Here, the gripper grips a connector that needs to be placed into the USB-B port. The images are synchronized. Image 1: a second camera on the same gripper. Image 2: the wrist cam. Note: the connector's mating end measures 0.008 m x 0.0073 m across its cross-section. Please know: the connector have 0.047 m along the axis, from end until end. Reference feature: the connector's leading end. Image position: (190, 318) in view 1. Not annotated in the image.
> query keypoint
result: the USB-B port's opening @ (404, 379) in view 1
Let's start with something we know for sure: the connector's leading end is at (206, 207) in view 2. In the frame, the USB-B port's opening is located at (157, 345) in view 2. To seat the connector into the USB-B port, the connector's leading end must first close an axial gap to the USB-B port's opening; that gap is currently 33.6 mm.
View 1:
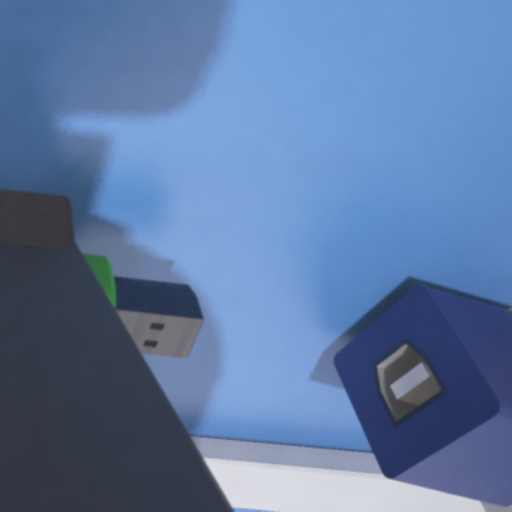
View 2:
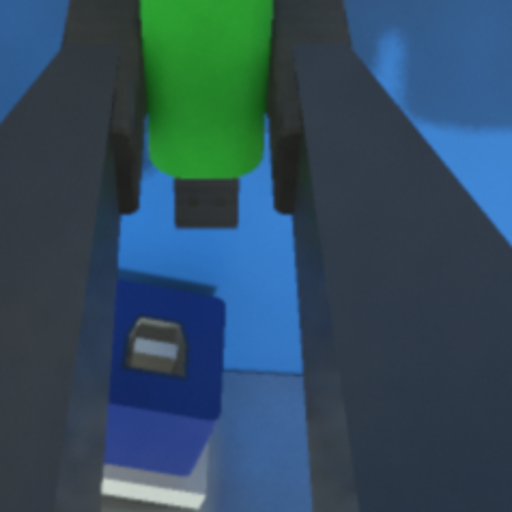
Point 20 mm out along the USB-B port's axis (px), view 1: (280, 346)
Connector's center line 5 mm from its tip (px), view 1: (154, 314)
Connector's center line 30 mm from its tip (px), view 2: (206, 34)
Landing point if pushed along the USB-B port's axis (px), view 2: (157, 340)
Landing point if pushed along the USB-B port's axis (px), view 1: (401, 374)
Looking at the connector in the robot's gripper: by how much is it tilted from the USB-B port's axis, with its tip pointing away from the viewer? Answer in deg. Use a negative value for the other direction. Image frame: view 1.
-10
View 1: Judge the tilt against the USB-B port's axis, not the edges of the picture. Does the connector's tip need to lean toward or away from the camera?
It needs to lean away from the camera.
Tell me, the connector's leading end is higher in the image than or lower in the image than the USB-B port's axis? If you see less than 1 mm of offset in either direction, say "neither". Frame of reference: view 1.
neither
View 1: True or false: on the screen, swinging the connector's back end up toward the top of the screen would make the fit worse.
False
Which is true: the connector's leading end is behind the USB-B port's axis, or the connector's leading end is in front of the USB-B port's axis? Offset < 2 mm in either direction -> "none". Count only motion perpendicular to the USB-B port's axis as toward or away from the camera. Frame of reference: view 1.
none
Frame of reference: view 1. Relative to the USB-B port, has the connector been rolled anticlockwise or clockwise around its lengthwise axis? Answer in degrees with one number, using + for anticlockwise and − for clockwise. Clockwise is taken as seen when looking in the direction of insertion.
3
